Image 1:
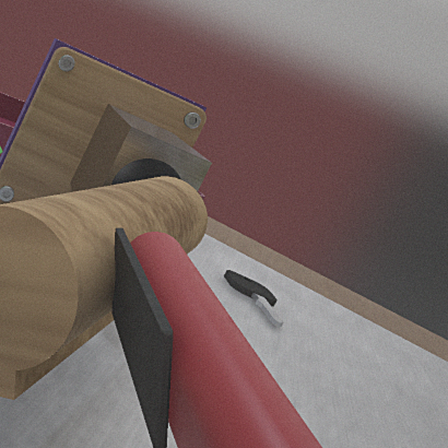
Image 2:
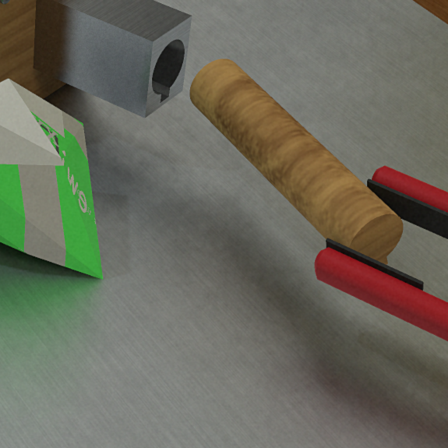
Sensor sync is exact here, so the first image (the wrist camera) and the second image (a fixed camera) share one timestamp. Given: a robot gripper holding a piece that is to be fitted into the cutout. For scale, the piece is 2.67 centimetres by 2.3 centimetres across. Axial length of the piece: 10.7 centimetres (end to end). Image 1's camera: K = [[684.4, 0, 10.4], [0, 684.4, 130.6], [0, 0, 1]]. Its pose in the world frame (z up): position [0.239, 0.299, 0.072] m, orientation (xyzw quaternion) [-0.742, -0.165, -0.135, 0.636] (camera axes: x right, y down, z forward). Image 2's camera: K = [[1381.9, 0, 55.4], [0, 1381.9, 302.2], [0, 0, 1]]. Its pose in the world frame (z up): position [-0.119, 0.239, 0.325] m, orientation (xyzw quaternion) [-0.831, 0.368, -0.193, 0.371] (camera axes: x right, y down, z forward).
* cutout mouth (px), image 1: [146, 195]
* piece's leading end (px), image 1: [165, 217]
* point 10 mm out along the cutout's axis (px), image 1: [152, 203]
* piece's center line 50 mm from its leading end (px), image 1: [115, 238]
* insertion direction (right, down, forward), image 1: [0.01, -0.16, 0.99]
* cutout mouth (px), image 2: [168, 67]
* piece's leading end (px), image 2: [214, 84]
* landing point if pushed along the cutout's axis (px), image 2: [170, 65]
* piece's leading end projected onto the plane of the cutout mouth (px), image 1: [151, 198]
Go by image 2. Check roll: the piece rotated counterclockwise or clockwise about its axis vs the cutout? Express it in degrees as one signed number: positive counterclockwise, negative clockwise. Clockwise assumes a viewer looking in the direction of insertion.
23
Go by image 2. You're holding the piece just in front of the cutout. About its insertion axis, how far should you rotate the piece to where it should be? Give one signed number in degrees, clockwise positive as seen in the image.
+23°
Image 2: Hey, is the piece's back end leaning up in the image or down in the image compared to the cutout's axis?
down
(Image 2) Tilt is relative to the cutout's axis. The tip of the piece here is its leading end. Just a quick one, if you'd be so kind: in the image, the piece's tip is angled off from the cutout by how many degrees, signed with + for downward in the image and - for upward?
-15°
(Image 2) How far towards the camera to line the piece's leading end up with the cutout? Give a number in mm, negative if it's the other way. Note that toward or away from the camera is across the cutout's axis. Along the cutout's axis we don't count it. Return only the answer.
1.6
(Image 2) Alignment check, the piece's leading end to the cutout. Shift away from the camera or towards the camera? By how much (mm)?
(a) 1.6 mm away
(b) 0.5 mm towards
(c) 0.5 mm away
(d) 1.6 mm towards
d
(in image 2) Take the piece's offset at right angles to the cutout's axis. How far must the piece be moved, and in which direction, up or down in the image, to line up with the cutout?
0.8 mm down
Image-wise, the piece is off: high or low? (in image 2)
High
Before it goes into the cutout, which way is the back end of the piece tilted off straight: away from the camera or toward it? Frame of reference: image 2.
The back end is tilted 22° toward the camera.
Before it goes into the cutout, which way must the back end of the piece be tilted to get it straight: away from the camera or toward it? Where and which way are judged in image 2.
The back end must be tilted 22° away from the camera.
